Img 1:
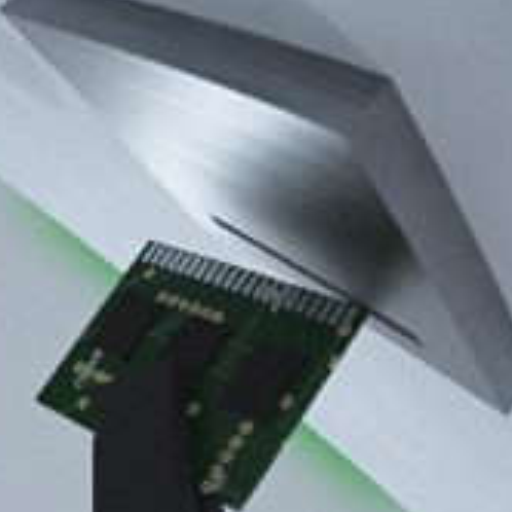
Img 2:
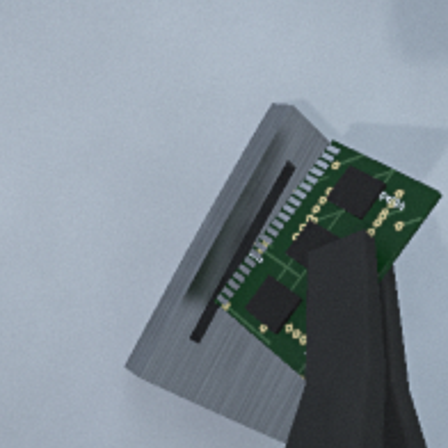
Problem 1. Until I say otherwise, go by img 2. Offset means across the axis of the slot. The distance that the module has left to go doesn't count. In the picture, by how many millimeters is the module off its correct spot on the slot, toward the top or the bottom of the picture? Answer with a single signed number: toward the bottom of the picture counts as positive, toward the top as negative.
-8.2 mm
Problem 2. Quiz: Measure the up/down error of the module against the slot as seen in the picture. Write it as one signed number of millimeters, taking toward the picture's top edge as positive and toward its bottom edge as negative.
+8.2 mm
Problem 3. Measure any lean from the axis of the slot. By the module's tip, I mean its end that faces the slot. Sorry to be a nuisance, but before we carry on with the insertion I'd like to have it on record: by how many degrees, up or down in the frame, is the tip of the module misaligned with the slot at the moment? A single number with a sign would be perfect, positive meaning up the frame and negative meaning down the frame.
+12°
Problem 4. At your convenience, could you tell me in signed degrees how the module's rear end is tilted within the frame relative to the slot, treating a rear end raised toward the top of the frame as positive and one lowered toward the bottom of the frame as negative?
-12°
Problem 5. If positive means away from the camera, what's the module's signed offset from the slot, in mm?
+2.3 mm
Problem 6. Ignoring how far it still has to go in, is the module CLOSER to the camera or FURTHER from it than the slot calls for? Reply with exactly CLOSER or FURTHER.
FURTHER
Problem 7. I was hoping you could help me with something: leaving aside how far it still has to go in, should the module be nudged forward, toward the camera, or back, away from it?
forward
